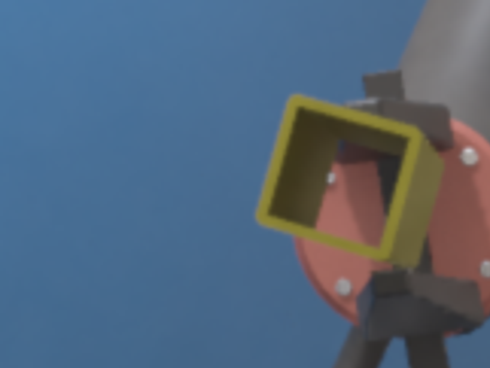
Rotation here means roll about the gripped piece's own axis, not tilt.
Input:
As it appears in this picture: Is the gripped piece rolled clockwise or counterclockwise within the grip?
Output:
clockwise
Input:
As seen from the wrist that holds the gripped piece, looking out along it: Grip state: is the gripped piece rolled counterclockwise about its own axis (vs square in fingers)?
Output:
yes
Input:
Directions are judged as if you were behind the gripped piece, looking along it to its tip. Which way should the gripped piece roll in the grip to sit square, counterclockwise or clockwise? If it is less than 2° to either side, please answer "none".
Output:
clockwise
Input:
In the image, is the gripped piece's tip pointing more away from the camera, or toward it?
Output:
toward
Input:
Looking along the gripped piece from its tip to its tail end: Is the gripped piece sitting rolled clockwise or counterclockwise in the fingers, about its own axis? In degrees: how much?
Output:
clockwise, 24.2°
